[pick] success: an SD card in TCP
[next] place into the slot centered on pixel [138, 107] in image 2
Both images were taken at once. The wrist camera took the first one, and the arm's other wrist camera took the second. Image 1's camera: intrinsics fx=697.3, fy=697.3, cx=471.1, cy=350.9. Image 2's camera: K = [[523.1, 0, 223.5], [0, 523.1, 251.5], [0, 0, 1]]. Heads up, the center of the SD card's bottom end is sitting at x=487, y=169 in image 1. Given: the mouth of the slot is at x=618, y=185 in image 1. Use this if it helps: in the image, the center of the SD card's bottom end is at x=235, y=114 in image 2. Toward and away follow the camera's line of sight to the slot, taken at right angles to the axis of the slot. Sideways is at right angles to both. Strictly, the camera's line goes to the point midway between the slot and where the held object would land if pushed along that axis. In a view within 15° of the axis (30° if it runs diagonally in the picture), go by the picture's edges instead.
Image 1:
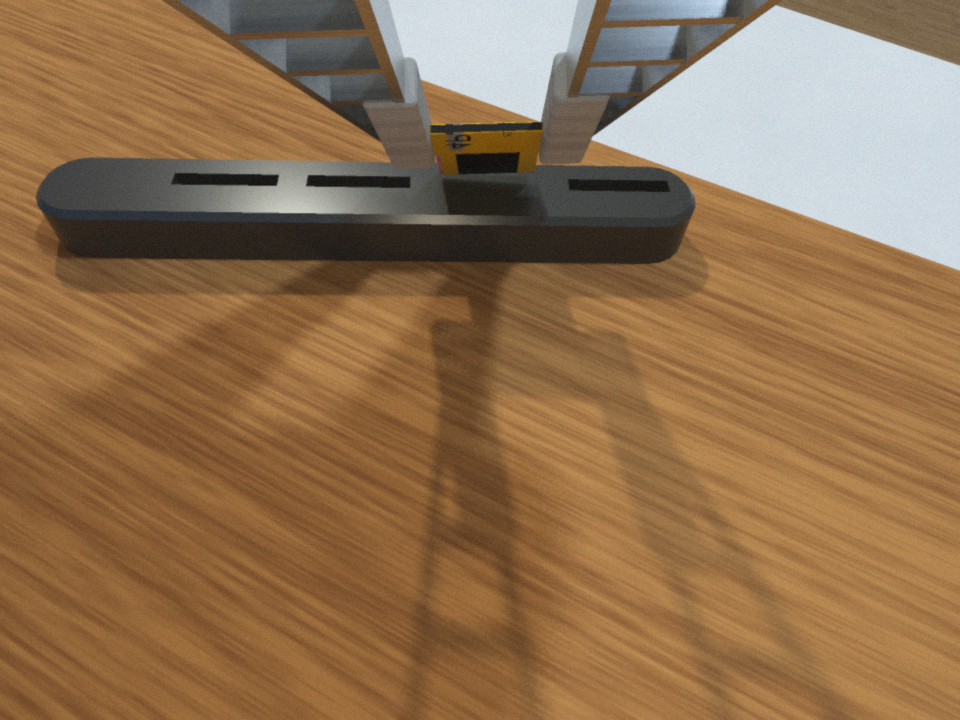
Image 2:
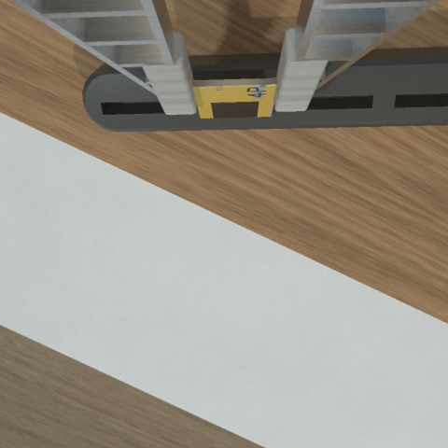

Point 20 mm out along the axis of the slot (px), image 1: x=636, y=119
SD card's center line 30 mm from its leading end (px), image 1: x=486, y=130
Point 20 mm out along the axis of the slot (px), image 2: x=124, y=128
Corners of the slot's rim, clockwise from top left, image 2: x=100, y=102, x=174, y=100, x=175, y=113, x=102, y=114
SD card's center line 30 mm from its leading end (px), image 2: x=235, y=85
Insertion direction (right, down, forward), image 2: [0.08, -0.55, 0.83]
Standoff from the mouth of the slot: 2.4 mm
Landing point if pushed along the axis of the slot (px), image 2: x=236, y=112
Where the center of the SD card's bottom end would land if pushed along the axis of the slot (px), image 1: x=486, y=177
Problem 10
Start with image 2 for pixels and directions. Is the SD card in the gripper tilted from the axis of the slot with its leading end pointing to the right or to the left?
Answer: Right
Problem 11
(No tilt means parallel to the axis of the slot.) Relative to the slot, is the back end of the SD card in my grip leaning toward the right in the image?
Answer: No
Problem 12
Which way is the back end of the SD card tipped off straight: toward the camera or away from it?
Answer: The back end is tipped toward the camera.
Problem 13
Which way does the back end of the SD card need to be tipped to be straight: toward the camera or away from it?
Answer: The back end needs to be tipped away from the camera.
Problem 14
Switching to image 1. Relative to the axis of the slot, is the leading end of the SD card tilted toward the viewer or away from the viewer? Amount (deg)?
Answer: Away, 34.6°
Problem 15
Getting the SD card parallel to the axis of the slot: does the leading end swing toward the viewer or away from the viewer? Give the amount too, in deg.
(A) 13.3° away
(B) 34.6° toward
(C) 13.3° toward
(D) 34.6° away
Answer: B
